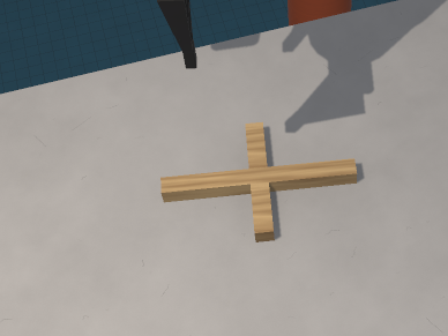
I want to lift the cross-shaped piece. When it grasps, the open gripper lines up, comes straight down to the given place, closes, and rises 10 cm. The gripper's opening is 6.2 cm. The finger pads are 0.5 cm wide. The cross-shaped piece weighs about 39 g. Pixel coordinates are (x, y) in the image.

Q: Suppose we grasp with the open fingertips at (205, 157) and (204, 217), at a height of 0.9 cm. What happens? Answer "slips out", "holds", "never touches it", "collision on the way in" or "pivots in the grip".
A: holds
